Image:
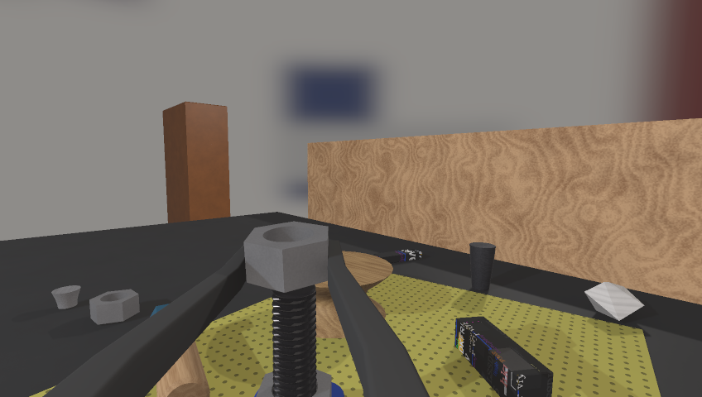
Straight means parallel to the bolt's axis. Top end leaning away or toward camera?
toward
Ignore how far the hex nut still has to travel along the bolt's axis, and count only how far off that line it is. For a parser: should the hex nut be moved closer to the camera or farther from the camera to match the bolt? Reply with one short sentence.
It should be moved farther from the camera.
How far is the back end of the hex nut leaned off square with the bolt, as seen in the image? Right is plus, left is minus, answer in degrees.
-2°
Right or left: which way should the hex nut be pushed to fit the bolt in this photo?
It should be pushed to the right.
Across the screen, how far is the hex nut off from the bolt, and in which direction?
1.4 mm to the left
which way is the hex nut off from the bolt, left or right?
left
